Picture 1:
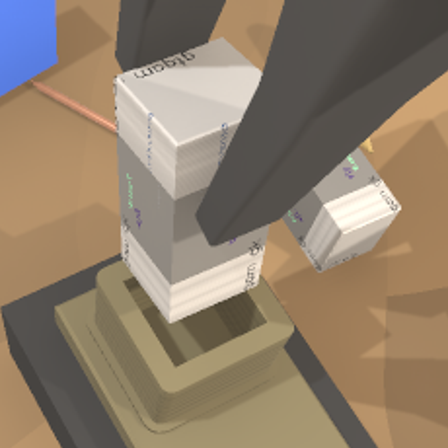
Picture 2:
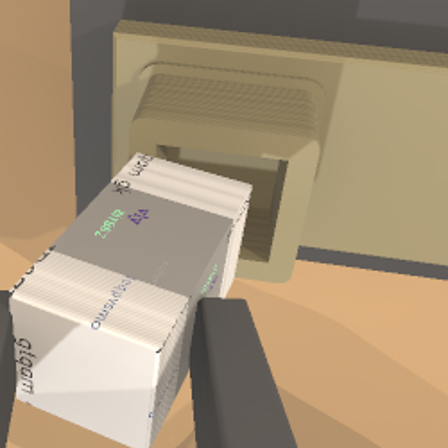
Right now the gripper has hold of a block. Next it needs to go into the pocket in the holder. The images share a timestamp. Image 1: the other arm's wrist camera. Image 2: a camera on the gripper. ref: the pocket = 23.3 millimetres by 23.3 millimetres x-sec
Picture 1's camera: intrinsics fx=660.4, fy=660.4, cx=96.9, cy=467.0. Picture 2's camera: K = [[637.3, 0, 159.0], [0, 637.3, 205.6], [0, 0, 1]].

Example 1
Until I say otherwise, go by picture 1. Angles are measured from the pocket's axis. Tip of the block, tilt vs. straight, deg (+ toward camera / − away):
10°
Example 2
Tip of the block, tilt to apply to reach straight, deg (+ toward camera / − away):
-10°
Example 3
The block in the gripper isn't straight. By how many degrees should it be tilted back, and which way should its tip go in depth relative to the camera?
10°, tip away from the camera
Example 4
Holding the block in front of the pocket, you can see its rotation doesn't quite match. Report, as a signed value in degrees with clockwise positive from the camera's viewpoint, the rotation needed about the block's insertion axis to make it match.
-2 degrees
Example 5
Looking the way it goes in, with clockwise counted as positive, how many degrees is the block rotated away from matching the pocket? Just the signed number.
+2
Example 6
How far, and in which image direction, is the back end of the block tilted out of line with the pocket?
9° to the left
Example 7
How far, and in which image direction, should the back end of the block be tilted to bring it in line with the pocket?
9° to the right
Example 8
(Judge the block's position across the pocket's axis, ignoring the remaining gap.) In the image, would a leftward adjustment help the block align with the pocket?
No
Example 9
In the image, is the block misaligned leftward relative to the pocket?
Yes
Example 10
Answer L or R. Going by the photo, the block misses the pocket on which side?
L
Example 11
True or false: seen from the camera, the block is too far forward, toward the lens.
False
